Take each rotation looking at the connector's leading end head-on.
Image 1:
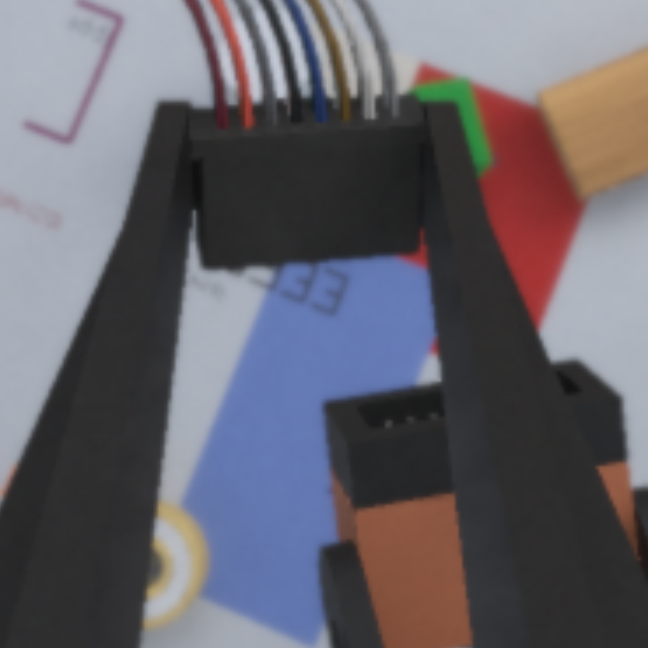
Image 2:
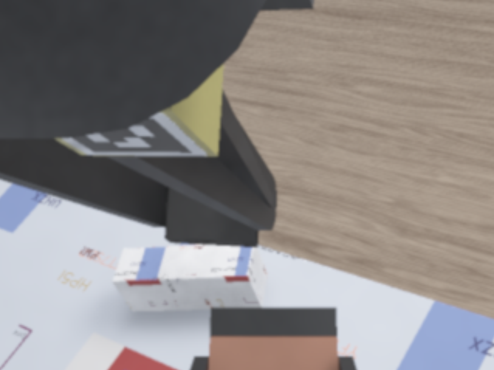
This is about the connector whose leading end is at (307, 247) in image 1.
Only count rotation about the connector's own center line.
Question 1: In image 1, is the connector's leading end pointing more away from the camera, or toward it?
Away

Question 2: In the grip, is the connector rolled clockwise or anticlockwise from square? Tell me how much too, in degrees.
9° clockwise

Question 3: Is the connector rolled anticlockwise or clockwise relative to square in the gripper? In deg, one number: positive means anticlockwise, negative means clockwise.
-9
